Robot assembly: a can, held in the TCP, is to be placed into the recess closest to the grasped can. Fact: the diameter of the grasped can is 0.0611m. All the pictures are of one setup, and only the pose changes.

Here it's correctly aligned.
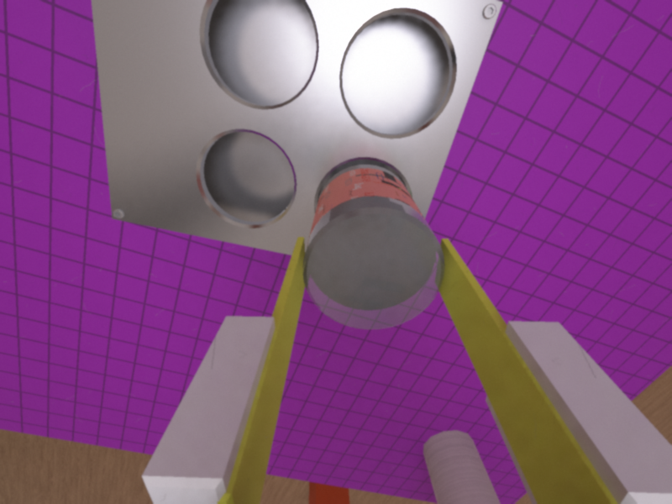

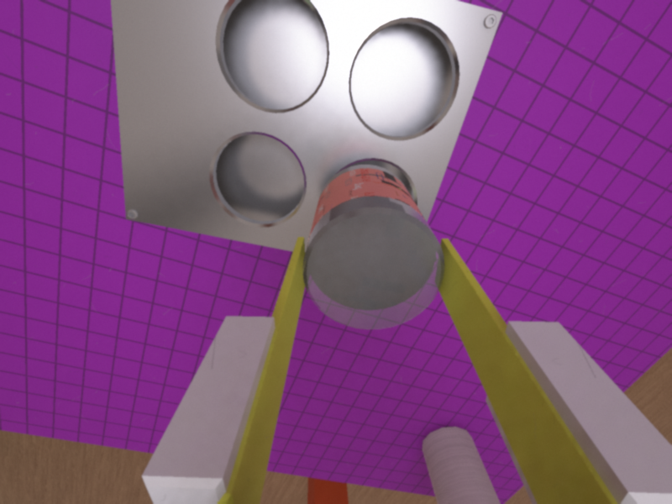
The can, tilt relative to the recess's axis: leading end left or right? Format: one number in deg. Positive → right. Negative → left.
1
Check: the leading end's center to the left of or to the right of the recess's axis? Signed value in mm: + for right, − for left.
-5
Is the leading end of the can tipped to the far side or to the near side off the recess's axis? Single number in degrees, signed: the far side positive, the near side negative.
0
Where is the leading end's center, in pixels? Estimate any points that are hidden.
[363, 210]
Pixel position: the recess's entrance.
[370, 206]
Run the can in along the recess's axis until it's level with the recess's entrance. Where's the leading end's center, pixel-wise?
[361, 202]
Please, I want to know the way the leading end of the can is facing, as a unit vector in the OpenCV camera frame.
[0.03, -0.43, 0.90]

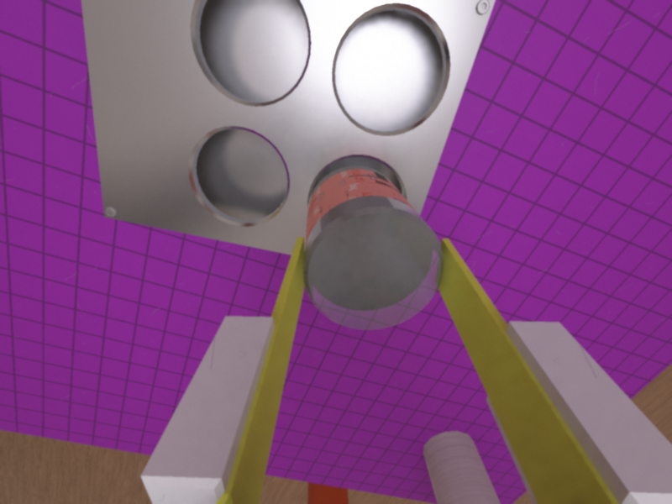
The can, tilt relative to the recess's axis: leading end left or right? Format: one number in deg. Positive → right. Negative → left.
-5
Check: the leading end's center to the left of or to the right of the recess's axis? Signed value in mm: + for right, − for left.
-2
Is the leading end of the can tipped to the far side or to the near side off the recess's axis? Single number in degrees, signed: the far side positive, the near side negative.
0
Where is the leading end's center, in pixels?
[353, 211]
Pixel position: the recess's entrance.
[357, 205]
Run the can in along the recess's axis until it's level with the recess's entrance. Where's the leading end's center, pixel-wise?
[353, 208]
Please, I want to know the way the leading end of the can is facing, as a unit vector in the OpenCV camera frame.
[-0.05, -0.42, 0.91]

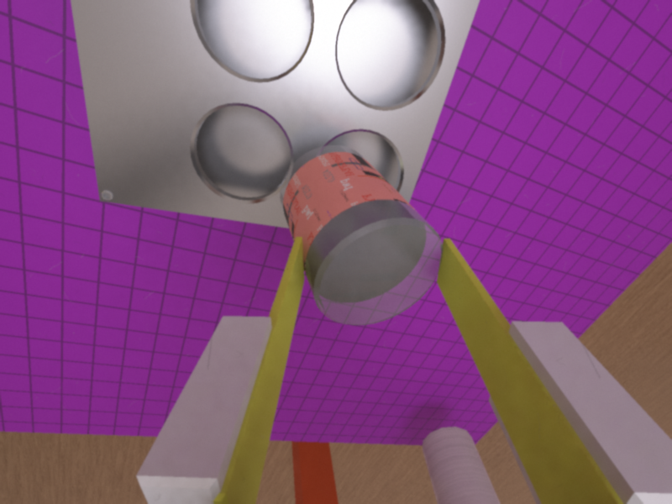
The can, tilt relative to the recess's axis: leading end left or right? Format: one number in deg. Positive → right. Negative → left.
-9
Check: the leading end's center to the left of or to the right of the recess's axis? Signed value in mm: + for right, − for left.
-22
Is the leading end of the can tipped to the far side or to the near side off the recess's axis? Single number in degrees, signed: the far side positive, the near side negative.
-11
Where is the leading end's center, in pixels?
[327, 191]
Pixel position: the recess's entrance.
[357, 178]
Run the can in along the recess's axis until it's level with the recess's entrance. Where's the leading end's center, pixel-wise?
[324, 177]
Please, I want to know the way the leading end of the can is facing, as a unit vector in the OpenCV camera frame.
[-0.30, -0.58, 0.76]

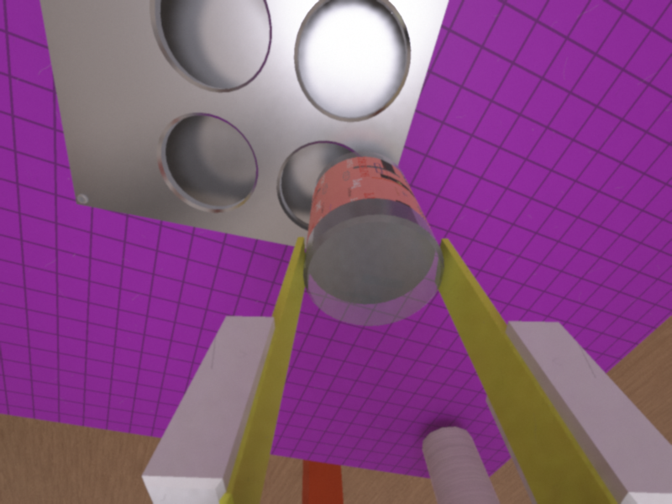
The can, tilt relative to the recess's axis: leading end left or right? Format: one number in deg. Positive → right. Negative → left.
-1
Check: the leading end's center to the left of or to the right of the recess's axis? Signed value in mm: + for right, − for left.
23
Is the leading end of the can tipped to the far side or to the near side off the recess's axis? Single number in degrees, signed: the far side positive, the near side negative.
-5
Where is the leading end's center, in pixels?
[360, 196]
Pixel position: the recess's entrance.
[325, 190]
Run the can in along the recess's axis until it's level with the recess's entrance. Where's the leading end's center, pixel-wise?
[359, 190]
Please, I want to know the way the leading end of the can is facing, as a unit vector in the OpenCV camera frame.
[0.00, -0.55, 0.84]

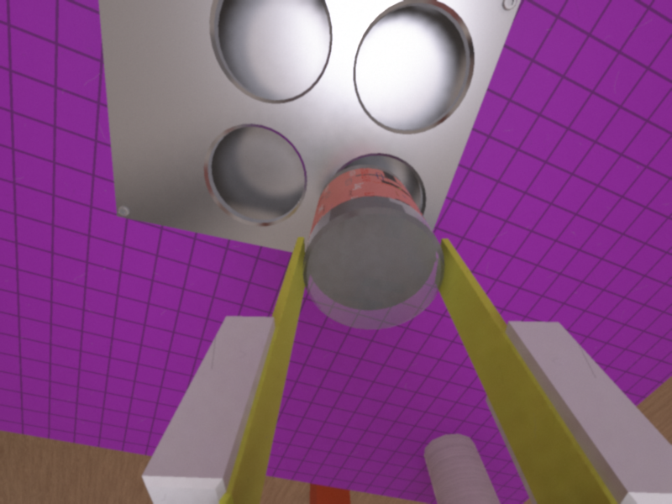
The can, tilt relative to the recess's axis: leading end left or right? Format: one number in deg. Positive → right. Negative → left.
0
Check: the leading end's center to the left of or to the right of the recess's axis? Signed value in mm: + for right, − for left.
-8
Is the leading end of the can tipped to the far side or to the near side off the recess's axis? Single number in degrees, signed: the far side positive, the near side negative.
0
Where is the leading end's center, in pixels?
[363, 210]
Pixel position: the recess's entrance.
[374, 204]
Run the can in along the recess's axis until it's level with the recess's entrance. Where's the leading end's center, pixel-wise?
[363, 209]
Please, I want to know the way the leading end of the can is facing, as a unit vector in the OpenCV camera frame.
[0.03, -0.43, 0.90]

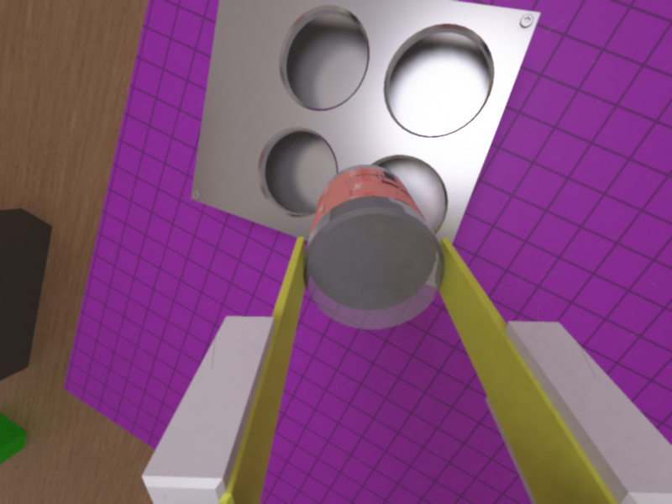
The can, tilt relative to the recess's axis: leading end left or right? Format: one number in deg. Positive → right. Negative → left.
-16
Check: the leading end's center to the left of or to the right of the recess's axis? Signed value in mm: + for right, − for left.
-19
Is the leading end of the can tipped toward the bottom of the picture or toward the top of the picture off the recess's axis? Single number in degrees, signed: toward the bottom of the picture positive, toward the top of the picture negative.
-15
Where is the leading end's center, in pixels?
[363, 210]
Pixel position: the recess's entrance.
[397, 204]
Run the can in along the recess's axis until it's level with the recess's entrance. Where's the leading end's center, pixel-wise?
[369, 208]
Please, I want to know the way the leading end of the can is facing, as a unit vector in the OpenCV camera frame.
[0.03, -0.43, 0.90]

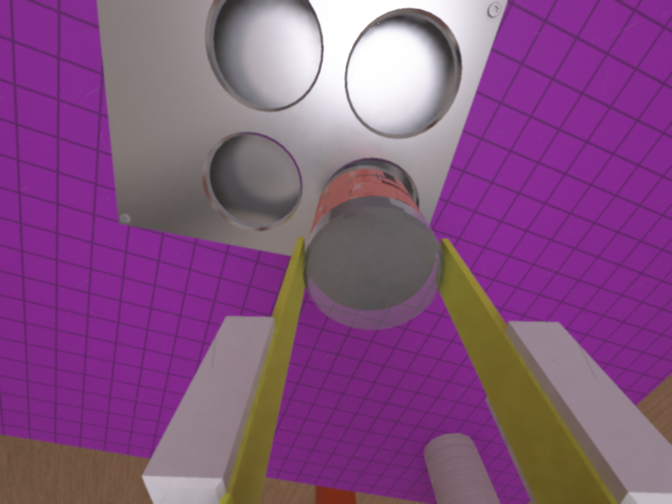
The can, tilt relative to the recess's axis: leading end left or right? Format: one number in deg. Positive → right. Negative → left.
0
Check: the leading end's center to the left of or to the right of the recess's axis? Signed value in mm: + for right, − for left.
-4
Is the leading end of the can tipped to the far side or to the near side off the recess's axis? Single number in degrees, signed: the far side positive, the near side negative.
0
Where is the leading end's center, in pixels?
[363, 211]
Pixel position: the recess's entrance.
[369, 207]
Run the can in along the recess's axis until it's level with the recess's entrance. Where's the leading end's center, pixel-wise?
[363, 208]
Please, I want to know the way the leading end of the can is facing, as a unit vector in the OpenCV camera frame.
[0.03, -0.42, 0.90]
